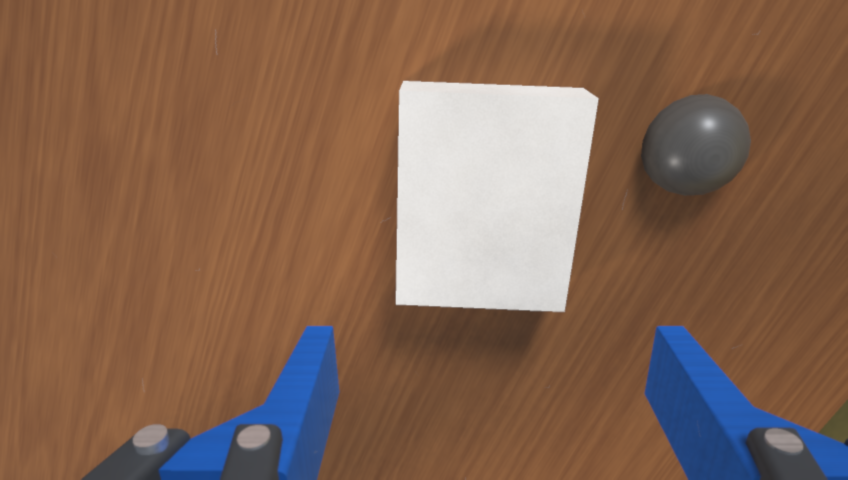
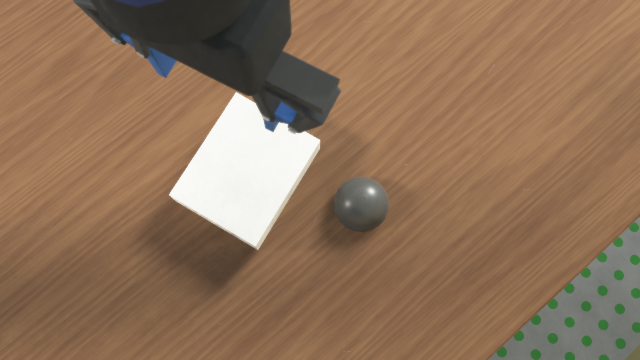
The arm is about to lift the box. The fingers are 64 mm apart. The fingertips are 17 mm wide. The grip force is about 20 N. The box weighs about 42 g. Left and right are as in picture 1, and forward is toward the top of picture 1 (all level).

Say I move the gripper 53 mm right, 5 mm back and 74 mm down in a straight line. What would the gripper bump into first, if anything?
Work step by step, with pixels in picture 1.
Path of the gripper's tip: (491, 361) to (634, 241)
Height above the table: 144 mm to 70 mm
Nothing is in the way.
Answer: Nothing
